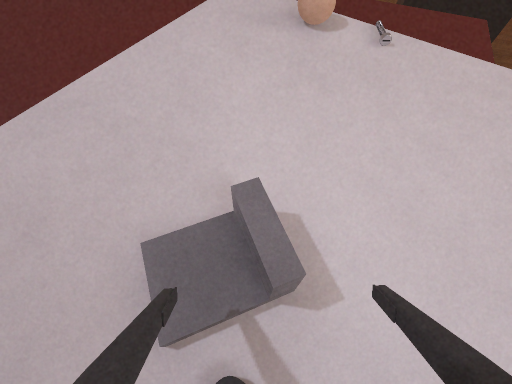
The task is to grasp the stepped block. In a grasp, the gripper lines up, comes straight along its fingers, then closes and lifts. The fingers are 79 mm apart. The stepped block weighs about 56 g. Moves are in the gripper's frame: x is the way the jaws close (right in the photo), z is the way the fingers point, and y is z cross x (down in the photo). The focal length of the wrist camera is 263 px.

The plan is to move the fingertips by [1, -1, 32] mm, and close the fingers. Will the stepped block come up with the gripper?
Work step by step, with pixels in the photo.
Open fingertips: [195, 259] and [346, 257]
Their height above the table: 17 mm
Way in: clear.
The fingers overlap it by 27 mm from their tips.
Width at the pads: 21 mm
Once gripped, the pads press on it head-on.
Weight: about 56 g
Center of mass: [233, 255]
The pads can hold that.
Answer: Yes.
